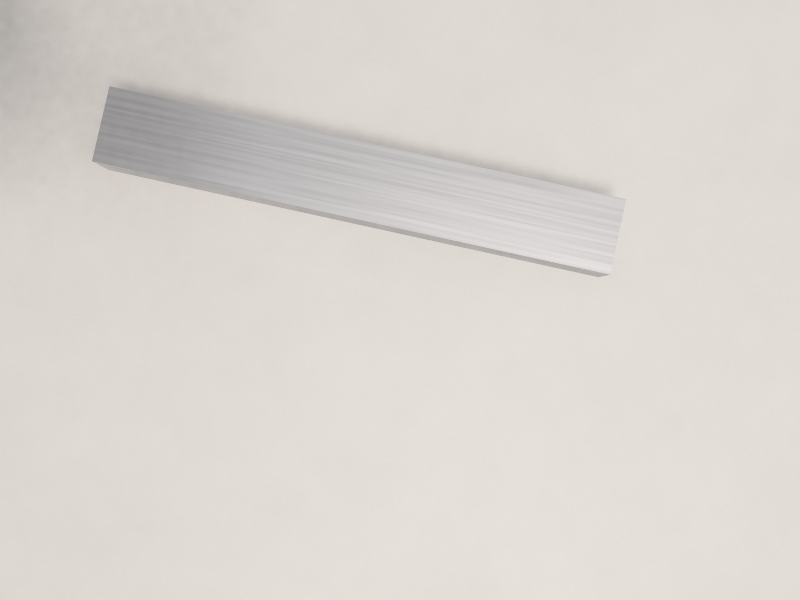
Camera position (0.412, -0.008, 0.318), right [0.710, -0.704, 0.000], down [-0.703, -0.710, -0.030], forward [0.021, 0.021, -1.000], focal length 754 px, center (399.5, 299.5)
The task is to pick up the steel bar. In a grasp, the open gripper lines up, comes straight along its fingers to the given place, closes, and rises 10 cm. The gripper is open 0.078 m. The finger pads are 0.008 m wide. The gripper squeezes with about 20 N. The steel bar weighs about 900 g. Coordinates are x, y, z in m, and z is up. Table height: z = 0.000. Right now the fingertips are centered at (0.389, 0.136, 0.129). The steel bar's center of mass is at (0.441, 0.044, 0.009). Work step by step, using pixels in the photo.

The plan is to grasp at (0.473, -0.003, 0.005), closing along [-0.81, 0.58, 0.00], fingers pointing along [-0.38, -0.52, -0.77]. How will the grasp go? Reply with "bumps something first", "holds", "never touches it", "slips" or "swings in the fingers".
Open fingertips: (401, 226) and (586, 197)
Their height above the table: 0.005 m
Way in: a finger hits the steel bar at (392, 183).
Answer: bumps something first
